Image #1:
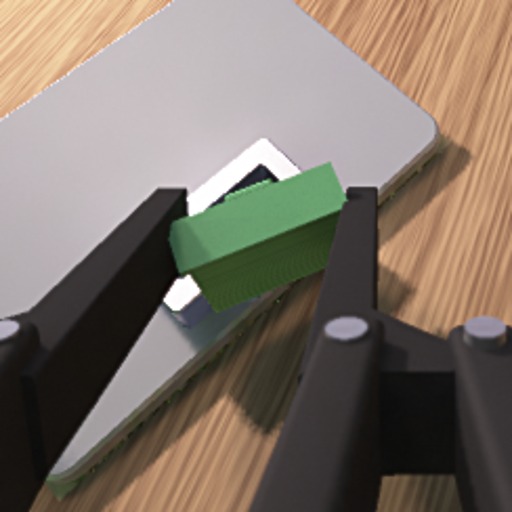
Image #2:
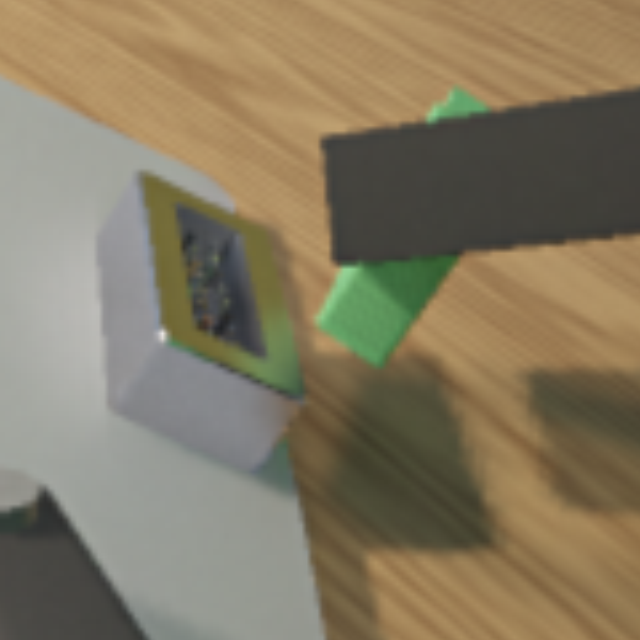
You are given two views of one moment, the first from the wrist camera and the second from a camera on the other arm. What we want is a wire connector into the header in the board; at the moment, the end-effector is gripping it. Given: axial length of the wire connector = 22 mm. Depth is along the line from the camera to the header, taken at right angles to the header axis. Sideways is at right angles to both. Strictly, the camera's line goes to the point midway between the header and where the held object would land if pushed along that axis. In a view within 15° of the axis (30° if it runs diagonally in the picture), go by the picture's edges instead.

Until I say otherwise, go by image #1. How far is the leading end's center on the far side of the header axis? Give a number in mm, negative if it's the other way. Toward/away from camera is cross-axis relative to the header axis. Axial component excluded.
-15.8

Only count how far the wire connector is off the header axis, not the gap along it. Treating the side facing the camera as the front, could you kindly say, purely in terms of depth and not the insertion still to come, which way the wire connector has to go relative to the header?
Toward the back

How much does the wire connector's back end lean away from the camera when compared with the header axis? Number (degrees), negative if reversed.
0

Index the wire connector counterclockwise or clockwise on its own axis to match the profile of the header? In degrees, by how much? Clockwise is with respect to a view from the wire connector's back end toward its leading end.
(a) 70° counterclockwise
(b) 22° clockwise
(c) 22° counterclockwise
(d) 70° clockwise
c

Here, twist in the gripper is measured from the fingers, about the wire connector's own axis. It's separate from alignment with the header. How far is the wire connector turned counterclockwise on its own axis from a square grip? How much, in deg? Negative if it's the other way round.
24

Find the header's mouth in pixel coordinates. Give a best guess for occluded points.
x=222, y=219

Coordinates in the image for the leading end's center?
x=279, y=264

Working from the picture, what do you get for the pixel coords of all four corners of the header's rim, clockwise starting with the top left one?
x=151, y=252, x=261, y=161, x=289, y=188, x=179, y=282

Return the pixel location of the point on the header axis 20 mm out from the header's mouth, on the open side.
x=197, y=173

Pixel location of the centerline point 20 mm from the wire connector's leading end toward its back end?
x=260, y=220

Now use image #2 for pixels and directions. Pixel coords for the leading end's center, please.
x=366, y=304

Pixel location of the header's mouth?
x=219, y=277

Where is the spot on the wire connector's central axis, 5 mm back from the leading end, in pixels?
x=391, y=268

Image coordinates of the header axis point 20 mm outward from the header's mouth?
x=317, y=125

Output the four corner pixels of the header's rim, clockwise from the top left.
x=173, y=199, x=240, y=231, x=269, y=363, x=194, y=328

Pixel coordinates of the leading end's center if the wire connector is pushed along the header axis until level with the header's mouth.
x=346, y=332

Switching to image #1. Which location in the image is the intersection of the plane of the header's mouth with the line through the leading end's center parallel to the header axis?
x=282, y=272

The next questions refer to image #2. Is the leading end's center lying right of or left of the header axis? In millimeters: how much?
Right, 14.9 mm

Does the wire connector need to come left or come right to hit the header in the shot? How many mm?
Left, 14.9 mm
